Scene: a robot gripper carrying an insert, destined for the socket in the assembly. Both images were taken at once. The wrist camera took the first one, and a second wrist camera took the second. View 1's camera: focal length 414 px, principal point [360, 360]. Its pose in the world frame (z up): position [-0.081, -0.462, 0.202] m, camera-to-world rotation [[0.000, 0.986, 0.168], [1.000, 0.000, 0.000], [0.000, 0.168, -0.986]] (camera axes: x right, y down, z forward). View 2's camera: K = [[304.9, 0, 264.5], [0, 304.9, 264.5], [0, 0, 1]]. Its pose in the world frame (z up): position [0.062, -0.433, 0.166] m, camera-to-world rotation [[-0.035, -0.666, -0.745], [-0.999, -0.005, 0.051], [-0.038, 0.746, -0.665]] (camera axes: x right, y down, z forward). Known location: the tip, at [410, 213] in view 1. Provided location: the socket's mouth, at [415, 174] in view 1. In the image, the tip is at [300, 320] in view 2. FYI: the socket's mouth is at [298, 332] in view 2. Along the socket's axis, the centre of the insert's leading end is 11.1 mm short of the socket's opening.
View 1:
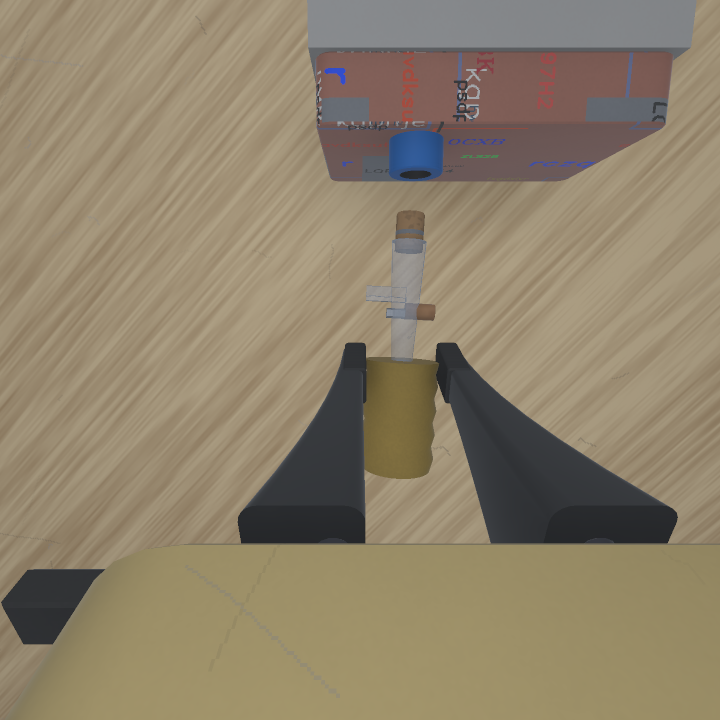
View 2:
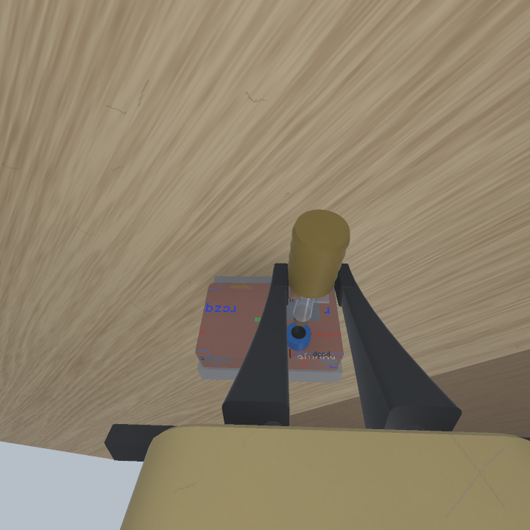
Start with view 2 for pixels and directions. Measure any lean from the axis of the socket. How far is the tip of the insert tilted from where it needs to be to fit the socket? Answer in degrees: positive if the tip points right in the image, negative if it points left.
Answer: -4°

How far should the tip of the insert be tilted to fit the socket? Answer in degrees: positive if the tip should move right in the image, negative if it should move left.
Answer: +4°

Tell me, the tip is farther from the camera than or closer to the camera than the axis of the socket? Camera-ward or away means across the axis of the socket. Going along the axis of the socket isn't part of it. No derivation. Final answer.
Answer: Farther

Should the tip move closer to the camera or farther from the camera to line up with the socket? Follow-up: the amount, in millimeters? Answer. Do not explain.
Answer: Closer, 2.5 mm

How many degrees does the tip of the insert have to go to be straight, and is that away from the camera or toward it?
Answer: 4°, toward the camera

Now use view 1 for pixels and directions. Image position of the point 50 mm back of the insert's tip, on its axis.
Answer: [401, 370]

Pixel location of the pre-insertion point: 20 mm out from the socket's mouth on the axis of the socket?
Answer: [414, 242]

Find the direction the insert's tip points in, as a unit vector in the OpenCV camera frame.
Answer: [0.05, -0.99, -0.09]

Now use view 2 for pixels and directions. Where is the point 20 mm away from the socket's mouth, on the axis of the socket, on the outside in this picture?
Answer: [300, 315]

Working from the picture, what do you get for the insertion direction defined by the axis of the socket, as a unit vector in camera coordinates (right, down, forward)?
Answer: [0.04, 0.67, 0.75]

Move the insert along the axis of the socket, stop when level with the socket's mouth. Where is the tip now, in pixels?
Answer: [299, 329]

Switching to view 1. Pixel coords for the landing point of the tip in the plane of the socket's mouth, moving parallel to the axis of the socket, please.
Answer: [411, 176]
